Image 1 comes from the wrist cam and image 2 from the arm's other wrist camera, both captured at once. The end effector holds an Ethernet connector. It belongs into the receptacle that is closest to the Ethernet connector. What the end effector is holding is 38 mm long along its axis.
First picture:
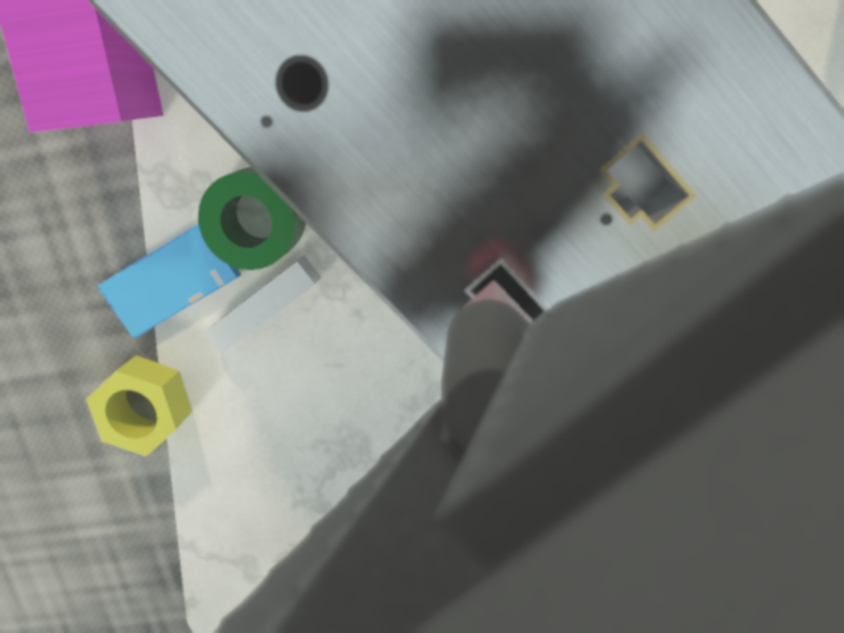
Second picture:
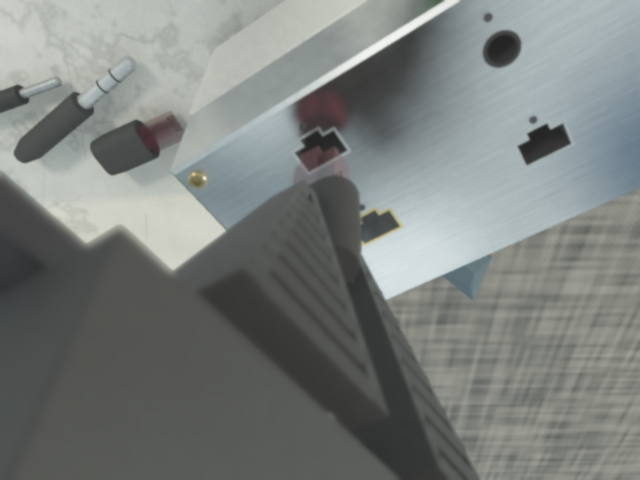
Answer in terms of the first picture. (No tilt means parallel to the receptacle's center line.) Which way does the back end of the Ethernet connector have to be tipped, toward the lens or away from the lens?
Toward the lens

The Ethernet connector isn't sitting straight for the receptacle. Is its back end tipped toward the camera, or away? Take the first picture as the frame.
Away

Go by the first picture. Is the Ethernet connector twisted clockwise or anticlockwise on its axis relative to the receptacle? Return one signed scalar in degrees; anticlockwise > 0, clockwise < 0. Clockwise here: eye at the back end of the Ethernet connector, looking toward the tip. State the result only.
0
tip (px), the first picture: (503, 319)
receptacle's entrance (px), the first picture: (509, 302)
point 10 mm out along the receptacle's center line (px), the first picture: (509, 320)
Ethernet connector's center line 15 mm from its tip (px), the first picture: (505, 354)
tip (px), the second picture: (321, 166)
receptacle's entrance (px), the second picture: (321, 151)
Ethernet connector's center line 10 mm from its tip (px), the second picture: (320, 189)
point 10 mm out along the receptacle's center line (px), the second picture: (321, 172)
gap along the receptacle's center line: 9 mm
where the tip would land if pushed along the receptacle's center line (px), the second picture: (321, 148)
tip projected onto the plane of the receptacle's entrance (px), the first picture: (502, 302)

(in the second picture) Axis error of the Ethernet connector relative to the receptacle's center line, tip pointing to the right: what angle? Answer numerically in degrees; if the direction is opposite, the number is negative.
+2
